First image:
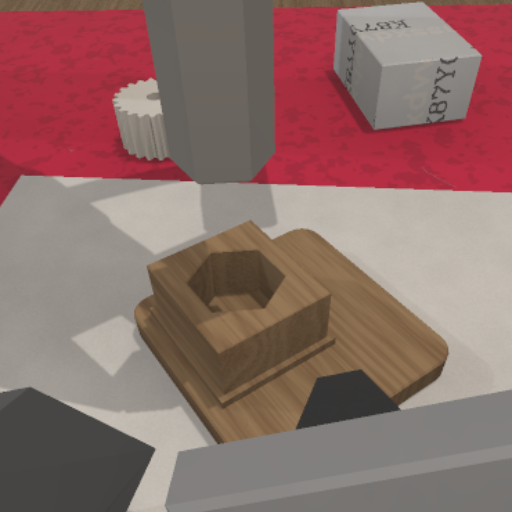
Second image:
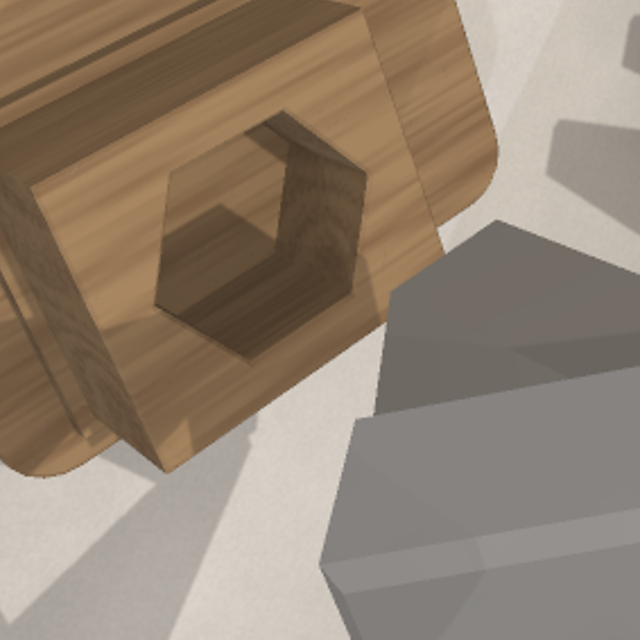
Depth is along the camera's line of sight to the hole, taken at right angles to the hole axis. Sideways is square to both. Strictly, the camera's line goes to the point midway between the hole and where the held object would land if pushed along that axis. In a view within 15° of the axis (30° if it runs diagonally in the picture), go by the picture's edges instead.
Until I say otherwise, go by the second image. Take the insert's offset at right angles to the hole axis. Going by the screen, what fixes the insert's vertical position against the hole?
Bring it higher
